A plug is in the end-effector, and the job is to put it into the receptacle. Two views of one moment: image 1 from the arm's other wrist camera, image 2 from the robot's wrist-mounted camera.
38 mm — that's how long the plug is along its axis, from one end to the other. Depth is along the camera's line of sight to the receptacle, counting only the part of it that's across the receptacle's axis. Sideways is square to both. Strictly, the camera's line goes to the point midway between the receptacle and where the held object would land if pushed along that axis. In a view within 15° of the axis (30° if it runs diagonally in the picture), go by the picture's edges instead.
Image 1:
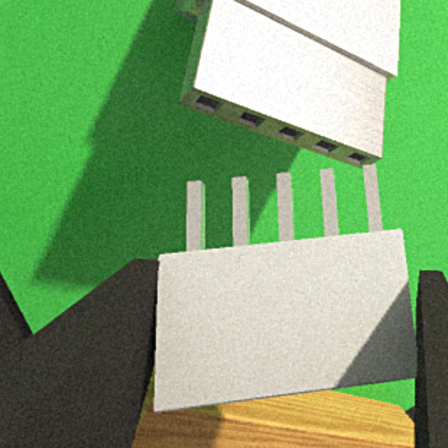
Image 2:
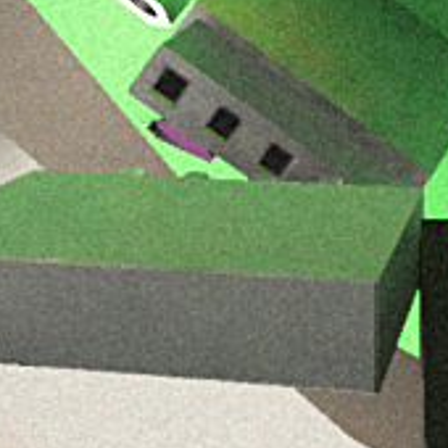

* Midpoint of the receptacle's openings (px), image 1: (289, 133)
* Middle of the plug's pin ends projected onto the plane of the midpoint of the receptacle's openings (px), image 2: (275, 161)
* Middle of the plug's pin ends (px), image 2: (265, 184)
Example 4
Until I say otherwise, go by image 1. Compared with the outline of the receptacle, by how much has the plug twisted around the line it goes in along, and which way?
Anticlockwise, 37°.
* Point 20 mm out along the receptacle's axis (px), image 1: (276, 232)
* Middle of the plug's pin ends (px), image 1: (284, 175)
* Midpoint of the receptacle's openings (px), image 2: (275, 161)
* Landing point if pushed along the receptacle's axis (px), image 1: (289, 133)
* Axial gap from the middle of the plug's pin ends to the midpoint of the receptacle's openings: 8.8 mm
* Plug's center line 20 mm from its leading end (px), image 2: (201, 240)
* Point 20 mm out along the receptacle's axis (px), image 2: (248, 219)
